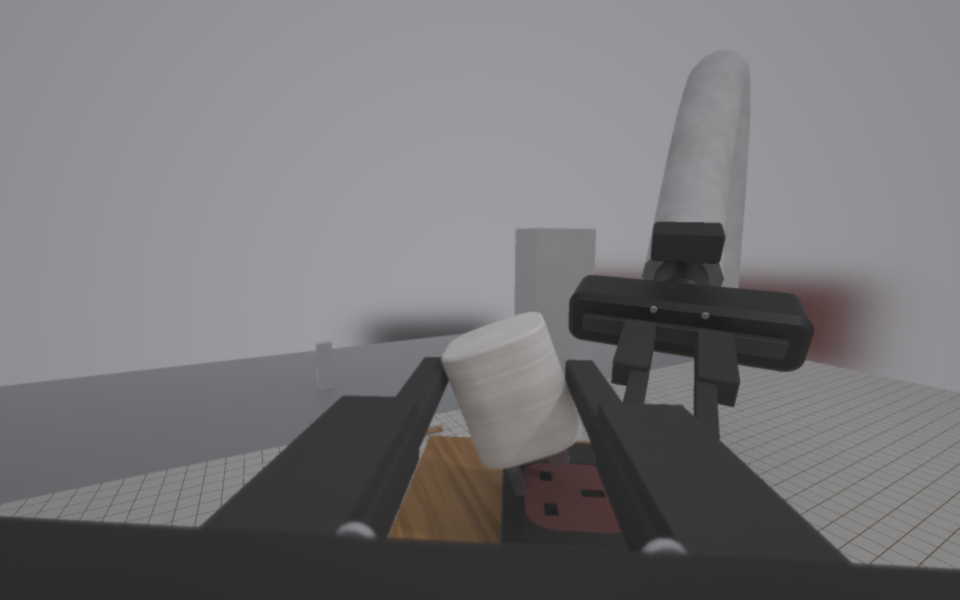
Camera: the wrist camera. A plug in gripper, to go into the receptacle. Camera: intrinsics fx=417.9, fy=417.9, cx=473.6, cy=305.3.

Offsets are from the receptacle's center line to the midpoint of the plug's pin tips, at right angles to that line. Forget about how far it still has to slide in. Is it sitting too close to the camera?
No
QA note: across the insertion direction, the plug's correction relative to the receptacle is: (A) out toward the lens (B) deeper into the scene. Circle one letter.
A
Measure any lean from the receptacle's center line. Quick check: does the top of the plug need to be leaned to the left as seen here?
No.
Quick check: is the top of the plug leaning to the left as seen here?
Yes.
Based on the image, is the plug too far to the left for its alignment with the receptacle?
Yes
